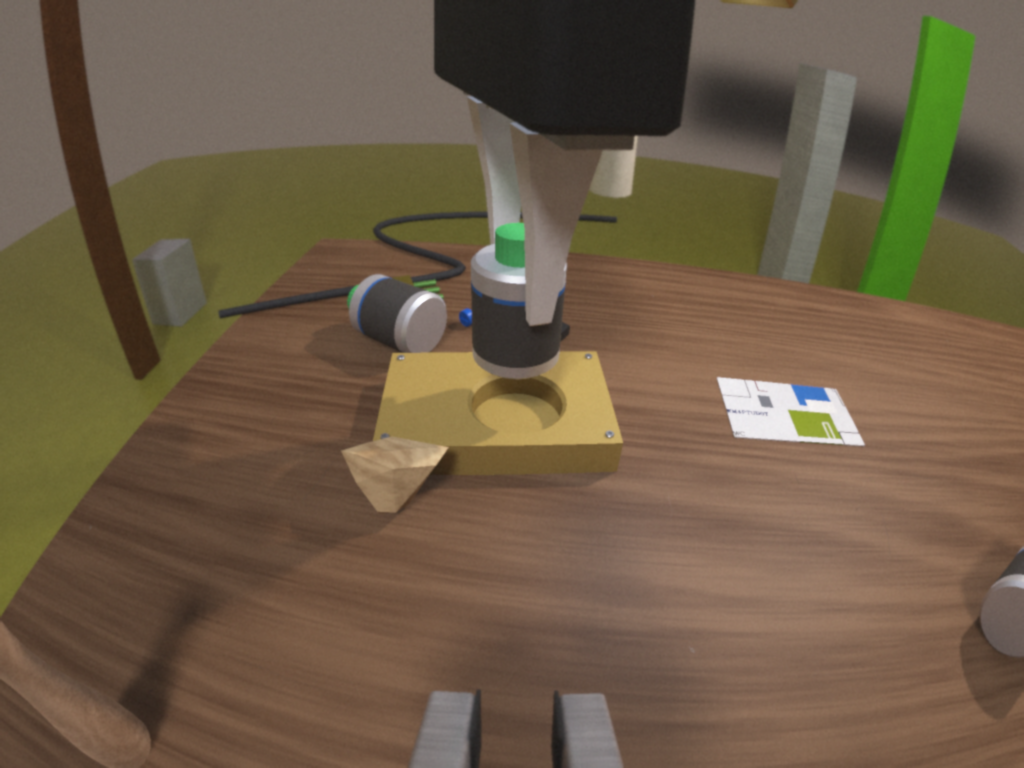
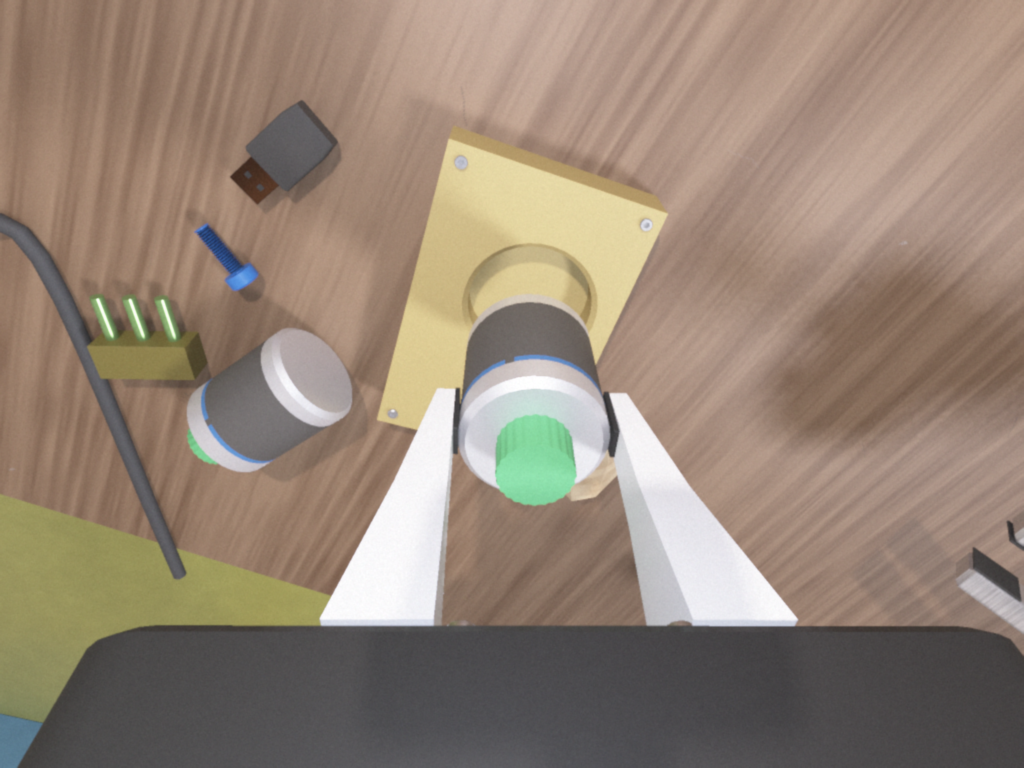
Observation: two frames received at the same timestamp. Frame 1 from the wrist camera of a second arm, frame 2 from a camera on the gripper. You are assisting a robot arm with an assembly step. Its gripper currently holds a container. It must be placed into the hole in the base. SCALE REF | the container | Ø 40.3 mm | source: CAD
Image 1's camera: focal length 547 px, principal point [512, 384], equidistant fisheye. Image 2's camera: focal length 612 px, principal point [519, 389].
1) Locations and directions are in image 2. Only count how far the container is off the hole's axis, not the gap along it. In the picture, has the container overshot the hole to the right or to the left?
It has overshot to the left.
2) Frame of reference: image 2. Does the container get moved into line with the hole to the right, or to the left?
right
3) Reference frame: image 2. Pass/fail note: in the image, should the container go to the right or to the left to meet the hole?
To the right
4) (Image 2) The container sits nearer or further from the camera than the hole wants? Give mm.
Further, 1.0 mm.
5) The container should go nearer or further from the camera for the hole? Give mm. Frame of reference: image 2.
Nearer, 1.0 mm.
